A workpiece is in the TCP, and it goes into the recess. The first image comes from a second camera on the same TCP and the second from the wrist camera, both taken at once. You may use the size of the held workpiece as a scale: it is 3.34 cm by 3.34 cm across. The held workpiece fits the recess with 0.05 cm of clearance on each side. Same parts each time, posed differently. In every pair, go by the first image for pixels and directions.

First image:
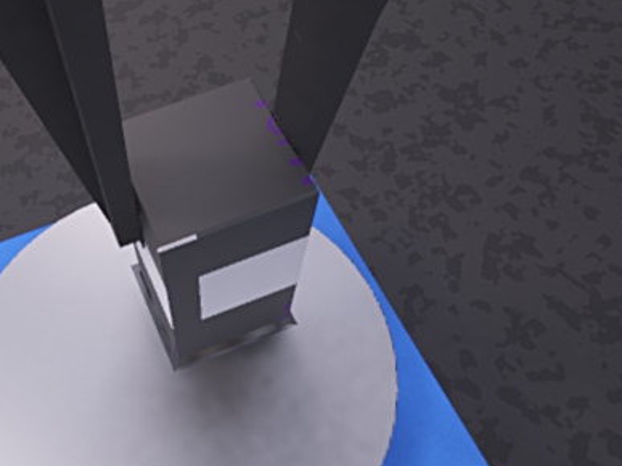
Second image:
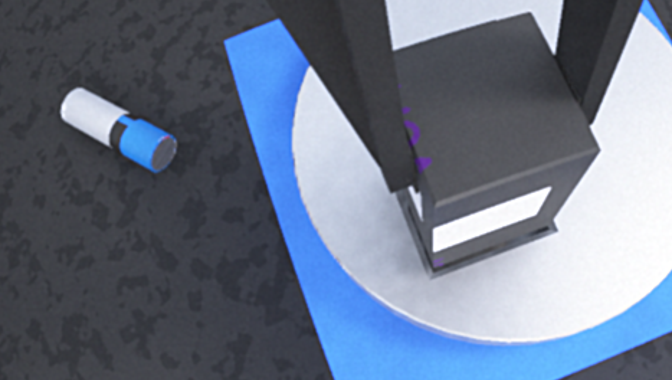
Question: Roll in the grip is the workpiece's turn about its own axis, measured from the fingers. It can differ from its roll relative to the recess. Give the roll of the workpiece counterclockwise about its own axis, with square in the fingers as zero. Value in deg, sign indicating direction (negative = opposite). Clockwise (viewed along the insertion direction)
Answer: 0
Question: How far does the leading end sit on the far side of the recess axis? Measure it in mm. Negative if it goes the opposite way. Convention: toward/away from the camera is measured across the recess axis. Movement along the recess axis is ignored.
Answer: 0.0
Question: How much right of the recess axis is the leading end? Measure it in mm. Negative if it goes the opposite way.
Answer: 0.0
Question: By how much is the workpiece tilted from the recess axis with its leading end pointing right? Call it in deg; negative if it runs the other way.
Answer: 0
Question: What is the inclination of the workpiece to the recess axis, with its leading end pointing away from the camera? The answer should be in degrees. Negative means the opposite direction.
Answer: 0

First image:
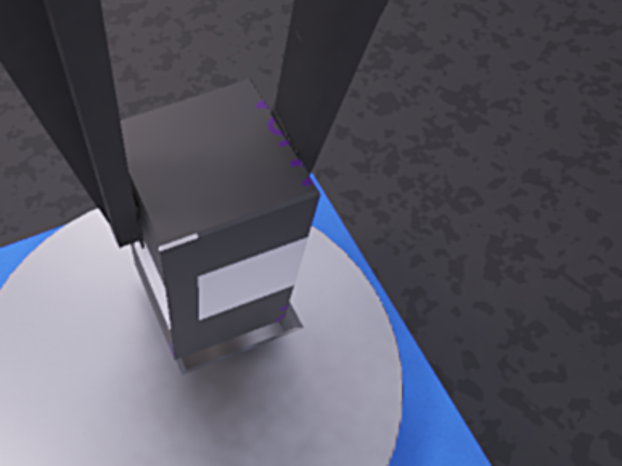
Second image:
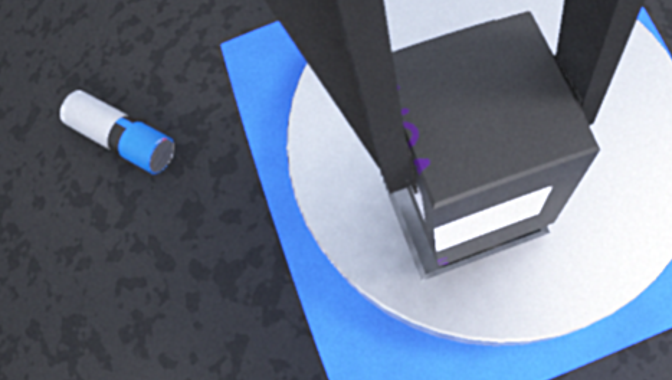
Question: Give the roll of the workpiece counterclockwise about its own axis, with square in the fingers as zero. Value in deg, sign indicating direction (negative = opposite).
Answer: 0
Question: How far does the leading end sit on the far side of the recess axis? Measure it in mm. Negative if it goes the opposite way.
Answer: -0.2
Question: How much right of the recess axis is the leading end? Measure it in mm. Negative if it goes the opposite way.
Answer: -3.1
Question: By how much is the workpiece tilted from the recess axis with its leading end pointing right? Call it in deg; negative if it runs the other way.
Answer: -1
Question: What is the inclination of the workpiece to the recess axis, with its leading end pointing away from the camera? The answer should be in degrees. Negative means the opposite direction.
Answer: -1

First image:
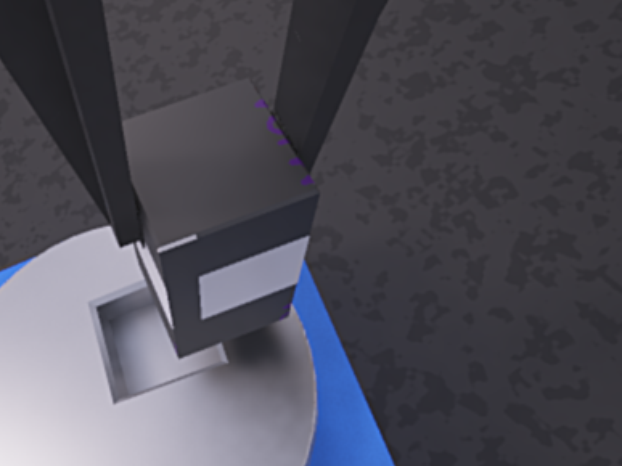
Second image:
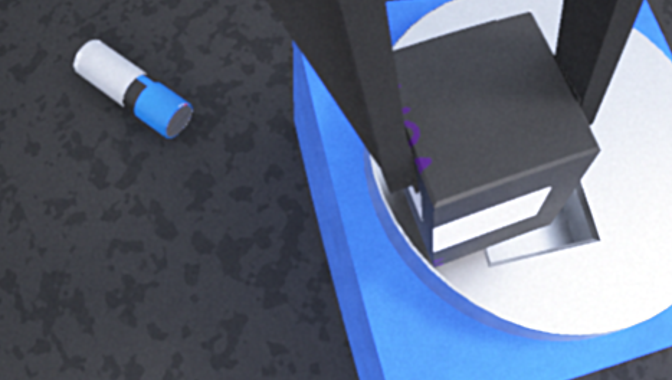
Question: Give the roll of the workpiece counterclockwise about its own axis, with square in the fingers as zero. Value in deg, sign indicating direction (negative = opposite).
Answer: 0
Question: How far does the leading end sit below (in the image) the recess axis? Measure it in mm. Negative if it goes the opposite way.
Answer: -5.5
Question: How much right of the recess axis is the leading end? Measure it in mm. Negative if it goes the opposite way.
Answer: 21.2
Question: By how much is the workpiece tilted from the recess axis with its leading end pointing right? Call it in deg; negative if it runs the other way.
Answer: -11
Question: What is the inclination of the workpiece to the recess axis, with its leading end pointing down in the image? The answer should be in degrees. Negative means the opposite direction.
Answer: 3
